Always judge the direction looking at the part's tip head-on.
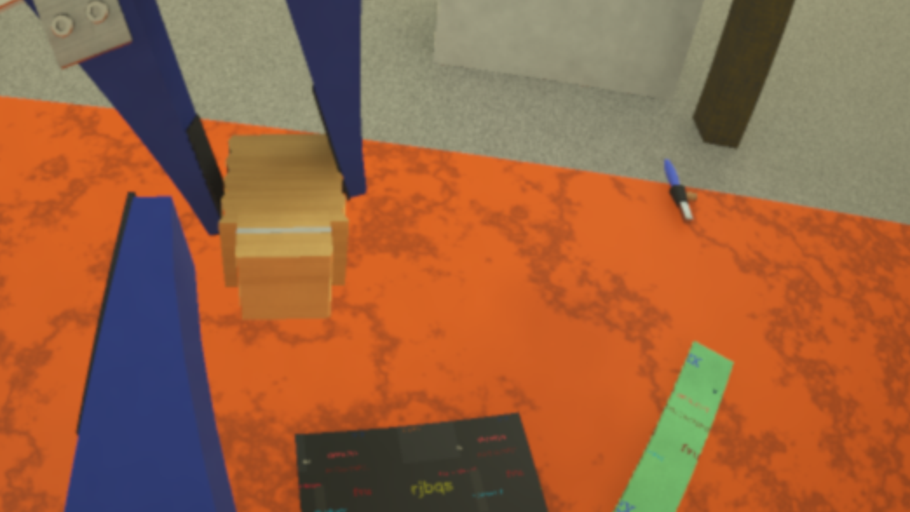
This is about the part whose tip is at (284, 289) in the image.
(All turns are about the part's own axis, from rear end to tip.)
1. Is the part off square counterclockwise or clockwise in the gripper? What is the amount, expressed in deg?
17.9° clockwise
